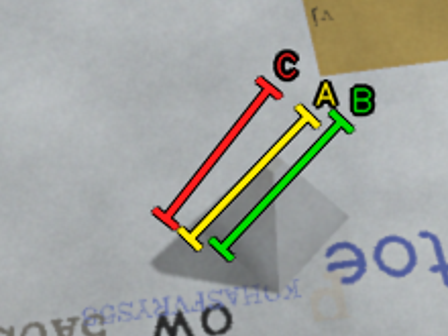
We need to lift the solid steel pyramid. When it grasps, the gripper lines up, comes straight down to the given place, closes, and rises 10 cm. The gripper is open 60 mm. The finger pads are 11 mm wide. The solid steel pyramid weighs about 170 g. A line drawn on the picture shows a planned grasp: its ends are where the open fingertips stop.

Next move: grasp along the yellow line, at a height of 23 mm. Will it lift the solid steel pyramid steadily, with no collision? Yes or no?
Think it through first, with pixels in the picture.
Open fingertips: (189, 238) and (307, 116)
Way in: clear.
The fingers overlap it by 16 mm from their tips.
Width at the pads: 18 mm
Once gripped, the pads press on it about 20° from head-on.
Weight: about 170 g
Center of mass: (272, 205), 6 mm horizontally from the middle of where it's gripped
The pads can hold that.
Answer: Yes
